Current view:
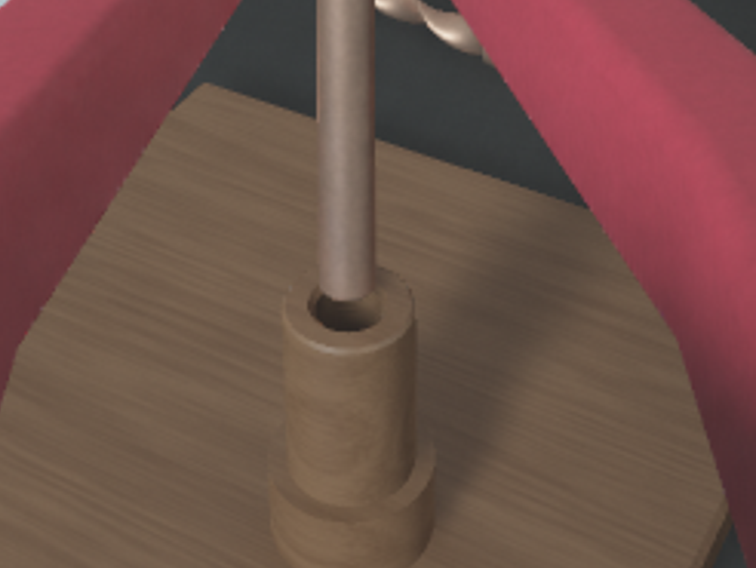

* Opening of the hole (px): (348, 303)
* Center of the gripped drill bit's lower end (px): (347, 289)
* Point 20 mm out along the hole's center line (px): (345, 138)

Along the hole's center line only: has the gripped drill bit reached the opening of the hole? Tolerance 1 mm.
Yes
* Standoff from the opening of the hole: 0.5 mm
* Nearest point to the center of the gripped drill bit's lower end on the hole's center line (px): (348, 299)
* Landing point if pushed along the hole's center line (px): (347, 293)

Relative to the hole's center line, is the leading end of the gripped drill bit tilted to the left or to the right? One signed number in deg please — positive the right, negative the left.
-1

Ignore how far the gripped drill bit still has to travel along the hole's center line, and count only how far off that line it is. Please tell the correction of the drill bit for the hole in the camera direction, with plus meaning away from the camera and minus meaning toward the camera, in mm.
-1.5 mm

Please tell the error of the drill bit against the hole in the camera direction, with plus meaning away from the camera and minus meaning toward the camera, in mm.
+1.5 mm

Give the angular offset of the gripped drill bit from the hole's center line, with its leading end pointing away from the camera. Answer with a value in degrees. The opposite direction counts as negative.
-9

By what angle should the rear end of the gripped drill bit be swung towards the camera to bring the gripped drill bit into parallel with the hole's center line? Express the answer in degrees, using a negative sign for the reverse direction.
9
